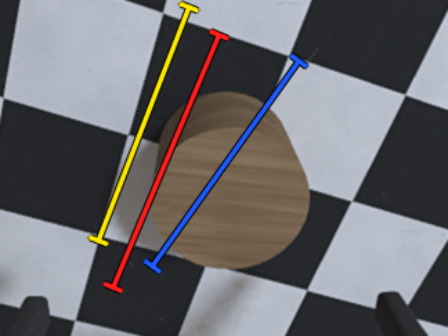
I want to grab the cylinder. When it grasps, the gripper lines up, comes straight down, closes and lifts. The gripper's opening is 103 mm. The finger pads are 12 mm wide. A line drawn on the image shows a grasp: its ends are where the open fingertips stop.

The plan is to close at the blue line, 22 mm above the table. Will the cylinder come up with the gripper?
Yes
